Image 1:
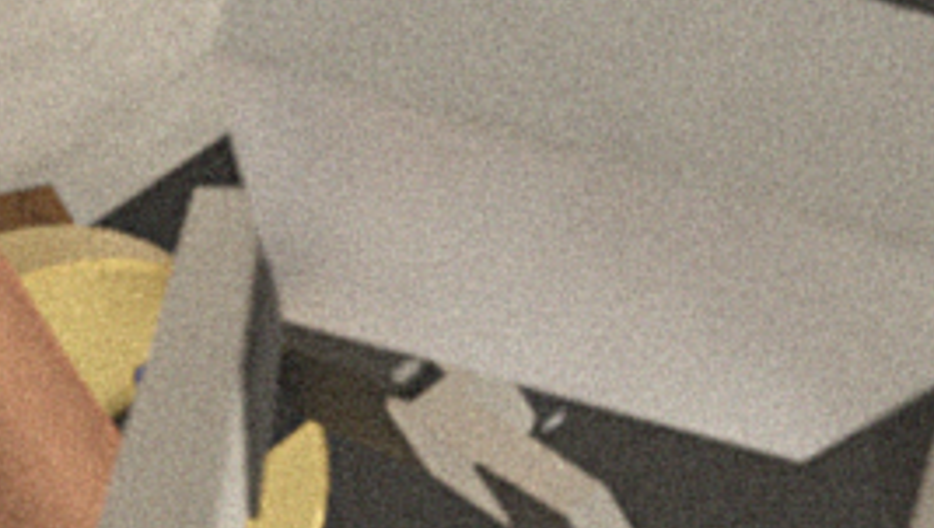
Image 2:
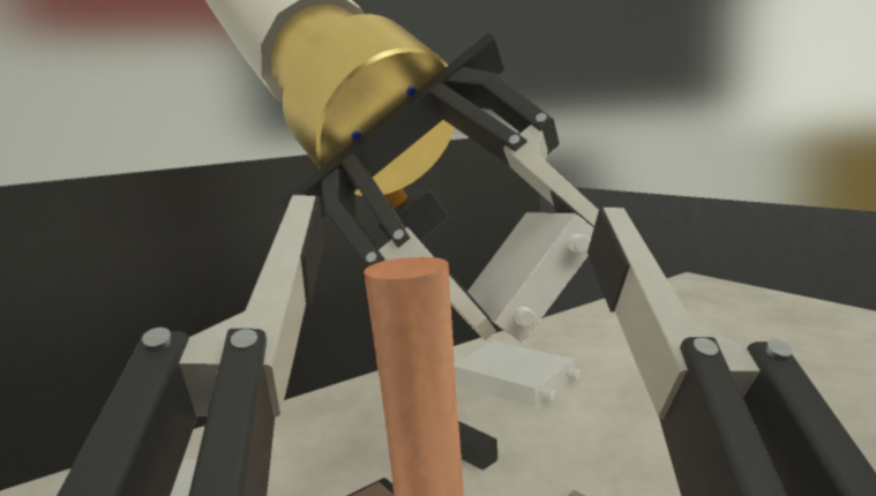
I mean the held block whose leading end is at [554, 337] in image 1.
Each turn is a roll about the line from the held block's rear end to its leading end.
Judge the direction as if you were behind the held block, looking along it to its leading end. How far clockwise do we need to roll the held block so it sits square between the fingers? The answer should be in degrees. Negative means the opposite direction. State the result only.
-13.9
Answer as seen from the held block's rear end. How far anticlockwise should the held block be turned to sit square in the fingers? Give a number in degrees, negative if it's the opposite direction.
+13.9
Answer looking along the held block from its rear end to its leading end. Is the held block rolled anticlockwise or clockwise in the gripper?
Clockwise
